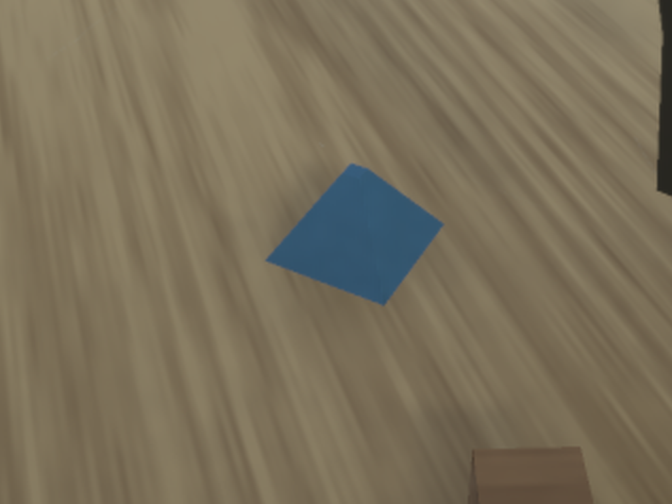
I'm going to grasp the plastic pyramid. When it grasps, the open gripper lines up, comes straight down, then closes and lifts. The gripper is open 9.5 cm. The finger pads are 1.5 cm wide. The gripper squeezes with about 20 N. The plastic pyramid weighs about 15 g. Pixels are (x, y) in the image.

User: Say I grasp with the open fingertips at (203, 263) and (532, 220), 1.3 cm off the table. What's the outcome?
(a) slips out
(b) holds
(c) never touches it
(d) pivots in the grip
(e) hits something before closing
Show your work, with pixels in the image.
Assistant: Way in: clear.
The fingers overlap it by 1.0 cm from their tips.
They meet a corner or a slope.
That's too steep for friction to hold.
Answer: a
